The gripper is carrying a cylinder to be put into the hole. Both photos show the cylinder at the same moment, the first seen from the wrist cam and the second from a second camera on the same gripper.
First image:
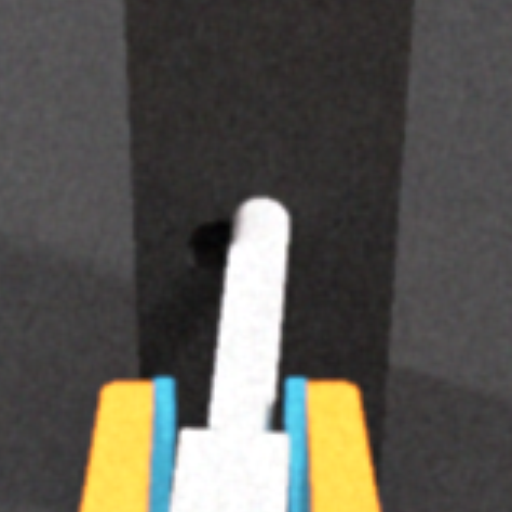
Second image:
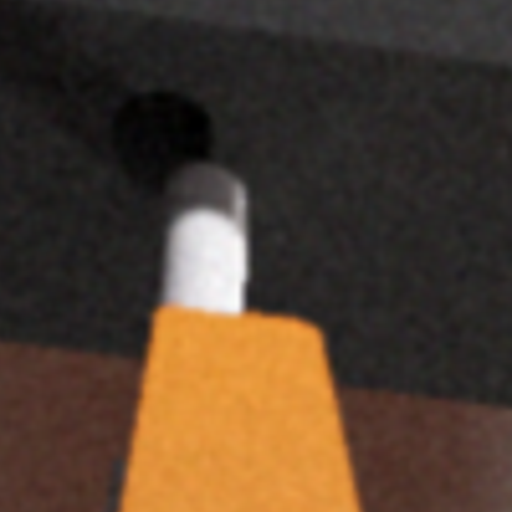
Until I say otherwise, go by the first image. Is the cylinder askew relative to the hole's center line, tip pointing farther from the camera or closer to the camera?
Closer
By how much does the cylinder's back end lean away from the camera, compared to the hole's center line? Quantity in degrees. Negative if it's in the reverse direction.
+2
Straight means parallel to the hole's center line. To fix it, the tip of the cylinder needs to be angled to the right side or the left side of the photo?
It needs to be angled to the left side.
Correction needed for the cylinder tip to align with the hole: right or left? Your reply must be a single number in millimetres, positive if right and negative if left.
-4
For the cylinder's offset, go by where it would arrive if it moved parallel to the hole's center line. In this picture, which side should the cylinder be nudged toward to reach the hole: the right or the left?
It should be nudged toward the left.
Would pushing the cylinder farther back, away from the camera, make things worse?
No
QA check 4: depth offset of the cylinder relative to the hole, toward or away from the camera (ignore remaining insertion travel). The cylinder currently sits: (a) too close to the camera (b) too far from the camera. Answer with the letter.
a
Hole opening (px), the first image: (219, 248)
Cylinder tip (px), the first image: (261, 221)
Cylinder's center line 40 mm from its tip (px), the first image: (233, 495)
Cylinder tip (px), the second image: (203, 200)
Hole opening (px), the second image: (159, 135)
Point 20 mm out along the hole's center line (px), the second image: (155, 321)
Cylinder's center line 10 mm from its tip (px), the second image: (198, 279)
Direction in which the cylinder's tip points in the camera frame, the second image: [0.03, -0.58, 0.81]
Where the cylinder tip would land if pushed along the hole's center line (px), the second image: (203, 196)
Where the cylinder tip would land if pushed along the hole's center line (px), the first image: (261, 219)
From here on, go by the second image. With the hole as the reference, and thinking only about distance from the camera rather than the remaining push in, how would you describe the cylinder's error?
Further from the camera than the target
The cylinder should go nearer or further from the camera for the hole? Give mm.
Nearer, 5 mm.
